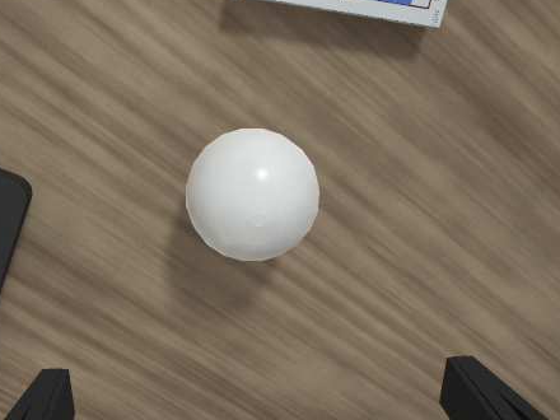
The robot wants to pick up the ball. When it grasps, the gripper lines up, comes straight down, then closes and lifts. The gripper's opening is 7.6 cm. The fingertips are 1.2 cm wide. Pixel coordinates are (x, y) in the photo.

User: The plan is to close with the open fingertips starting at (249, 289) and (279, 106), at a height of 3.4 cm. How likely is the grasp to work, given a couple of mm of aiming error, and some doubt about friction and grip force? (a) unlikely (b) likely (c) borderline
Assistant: c
